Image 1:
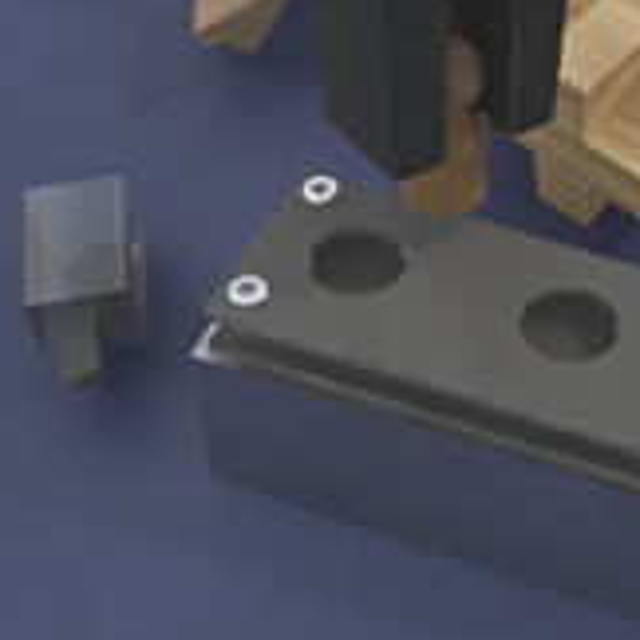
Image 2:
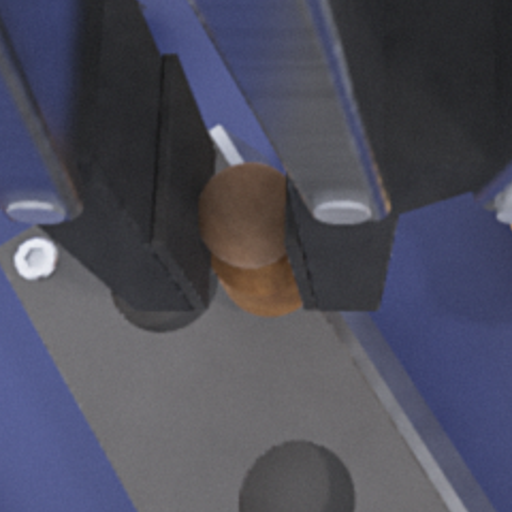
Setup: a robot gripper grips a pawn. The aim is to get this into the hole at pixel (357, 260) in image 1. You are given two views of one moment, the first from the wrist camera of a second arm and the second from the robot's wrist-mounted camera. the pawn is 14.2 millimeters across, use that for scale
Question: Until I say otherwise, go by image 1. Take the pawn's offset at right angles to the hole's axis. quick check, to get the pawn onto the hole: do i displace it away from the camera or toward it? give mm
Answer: toward the camera, 8.7 mm
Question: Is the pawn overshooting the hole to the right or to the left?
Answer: right
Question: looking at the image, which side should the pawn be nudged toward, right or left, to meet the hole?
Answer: left
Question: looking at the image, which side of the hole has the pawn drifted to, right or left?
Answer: right
